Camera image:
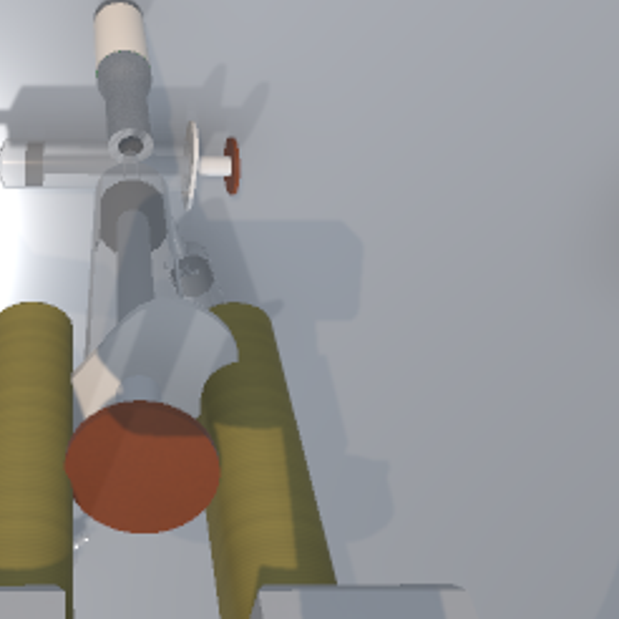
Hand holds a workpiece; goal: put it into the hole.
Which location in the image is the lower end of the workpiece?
(130, 156)
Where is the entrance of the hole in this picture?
(130, 146)
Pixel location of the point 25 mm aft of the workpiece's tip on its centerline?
(131, 200)
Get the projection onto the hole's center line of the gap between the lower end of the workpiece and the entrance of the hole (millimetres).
0.7
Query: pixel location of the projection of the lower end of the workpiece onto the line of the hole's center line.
(130, 147)
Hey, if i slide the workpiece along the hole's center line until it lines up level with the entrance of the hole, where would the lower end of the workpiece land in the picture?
(130, 154)
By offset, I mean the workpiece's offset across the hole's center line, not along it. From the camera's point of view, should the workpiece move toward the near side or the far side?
Toward the near side.
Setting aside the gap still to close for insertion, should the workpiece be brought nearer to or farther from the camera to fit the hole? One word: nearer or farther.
nearer
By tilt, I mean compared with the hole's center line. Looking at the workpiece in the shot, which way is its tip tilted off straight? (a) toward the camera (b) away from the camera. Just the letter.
b
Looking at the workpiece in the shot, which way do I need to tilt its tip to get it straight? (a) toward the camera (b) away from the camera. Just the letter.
a
